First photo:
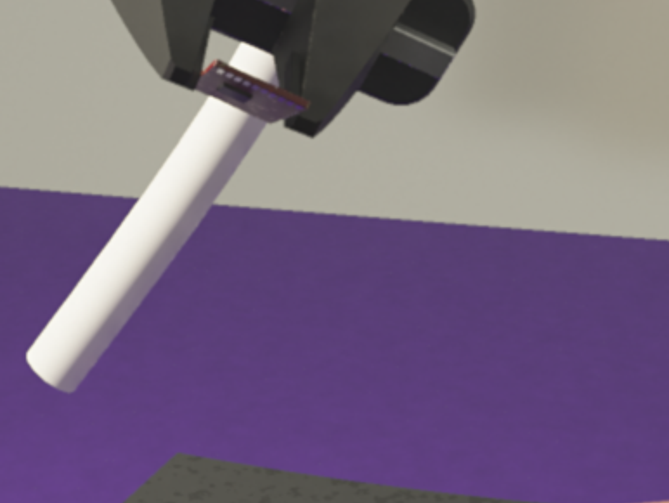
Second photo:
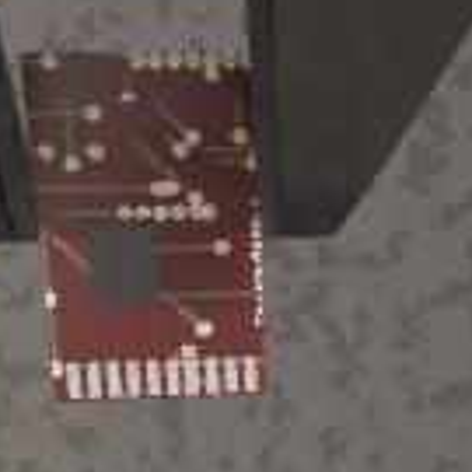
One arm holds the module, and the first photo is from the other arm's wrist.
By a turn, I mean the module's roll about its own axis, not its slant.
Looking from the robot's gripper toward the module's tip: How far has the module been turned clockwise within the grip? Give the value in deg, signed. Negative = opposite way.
-3
